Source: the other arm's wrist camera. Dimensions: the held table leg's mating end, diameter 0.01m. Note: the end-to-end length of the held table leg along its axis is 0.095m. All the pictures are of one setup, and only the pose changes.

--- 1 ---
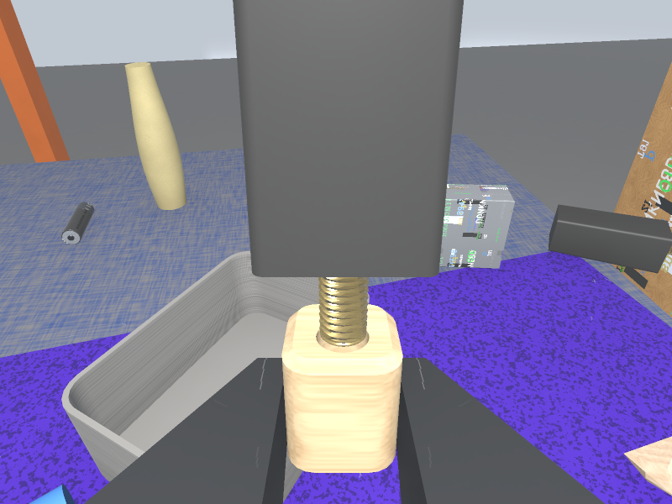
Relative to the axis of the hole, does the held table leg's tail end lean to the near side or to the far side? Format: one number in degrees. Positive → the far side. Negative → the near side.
0
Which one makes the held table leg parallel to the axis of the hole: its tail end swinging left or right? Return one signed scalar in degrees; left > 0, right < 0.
0
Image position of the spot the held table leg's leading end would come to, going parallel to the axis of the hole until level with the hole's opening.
[343, 337]

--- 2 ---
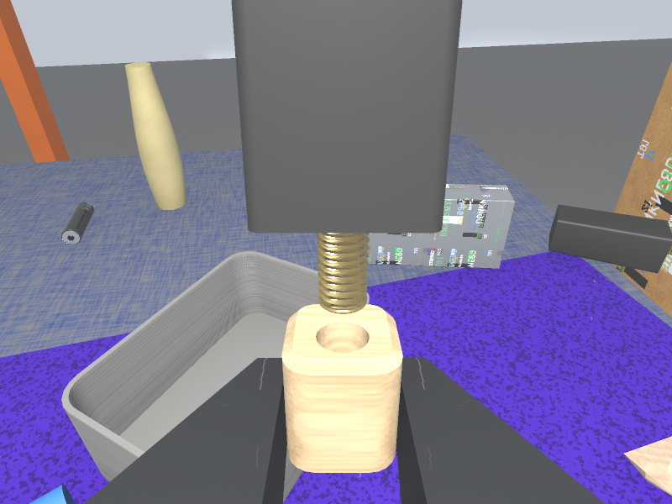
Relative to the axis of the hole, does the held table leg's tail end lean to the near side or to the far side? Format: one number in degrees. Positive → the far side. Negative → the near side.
0
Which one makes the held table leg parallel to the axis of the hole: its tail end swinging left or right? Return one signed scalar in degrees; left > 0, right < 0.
0
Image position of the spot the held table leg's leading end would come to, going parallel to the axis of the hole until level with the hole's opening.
[342, 336]

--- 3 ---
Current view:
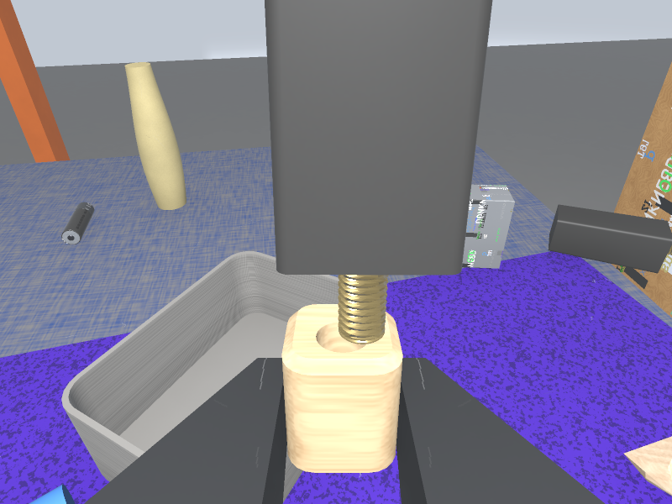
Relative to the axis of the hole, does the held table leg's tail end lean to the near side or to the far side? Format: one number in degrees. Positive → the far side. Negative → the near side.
0
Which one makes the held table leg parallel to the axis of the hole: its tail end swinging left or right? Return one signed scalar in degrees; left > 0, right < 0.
0
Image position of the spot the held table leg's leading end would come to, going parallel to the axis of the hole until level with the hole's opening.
[361, 335]

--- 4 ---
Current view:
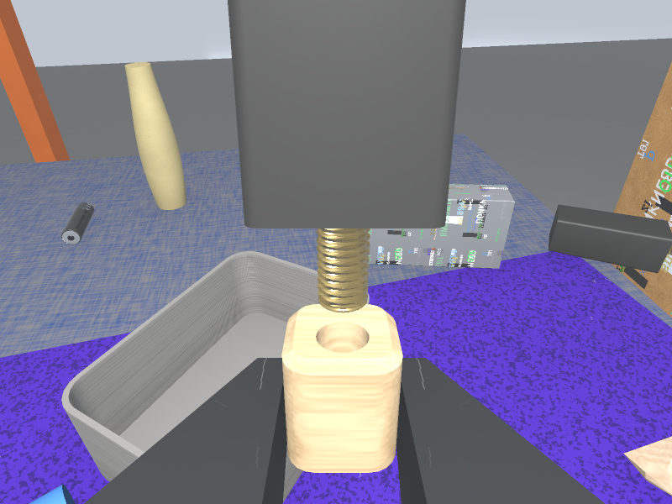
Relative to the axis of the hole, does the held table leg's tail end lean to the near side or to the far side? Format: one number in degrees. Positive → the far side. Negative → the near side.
0
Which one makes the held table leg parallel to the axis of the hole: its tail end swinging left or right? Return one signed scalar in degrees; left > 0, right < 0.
0
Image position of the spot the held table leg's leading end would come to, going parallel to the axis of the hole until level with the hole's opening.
[342, 341]
